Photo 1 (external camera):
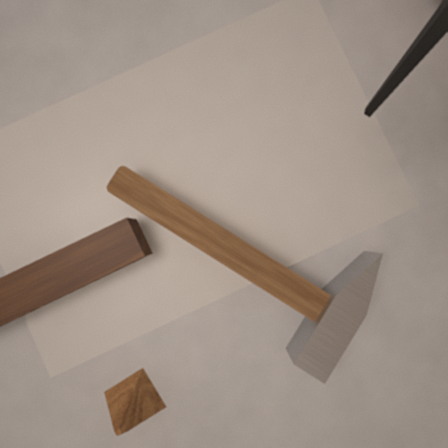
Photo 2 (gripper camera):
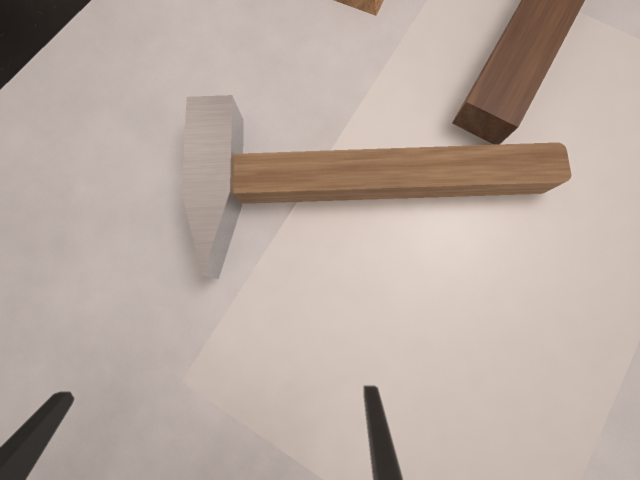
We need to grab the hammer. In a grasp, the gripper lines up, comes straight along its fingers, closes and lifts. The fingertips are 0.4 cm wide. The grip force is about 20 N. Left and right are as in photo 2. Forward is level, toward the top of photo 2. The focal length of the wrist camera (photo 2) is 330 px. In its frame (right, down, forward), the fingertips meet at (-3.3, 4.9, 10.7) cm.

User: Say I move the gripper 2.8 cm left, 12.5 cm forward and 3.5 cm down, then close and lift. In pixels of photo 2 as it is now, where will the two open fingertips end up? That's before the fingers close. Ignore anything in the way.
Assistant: (105, 110) and (293, 104)

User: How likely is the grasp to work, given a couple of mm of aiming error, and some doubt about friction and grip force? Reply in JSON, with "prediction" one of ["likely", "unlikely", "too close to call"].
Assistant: {"prediction": "unlikely"}

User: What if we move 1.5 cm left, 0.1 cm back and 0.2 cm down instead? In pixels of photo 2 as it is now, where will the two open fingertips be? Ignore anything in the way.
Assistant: (33, 397) and (318, 392)

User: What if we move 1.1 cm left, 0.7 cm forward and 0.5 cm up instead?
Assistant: (29, 374) and (329, 368)

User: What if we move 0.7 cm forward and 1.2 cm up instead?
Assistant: (45, 379) and (367, 373)

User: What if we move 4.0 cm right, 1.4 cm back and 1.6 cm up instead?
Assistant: (163, 469) and (522, 463)
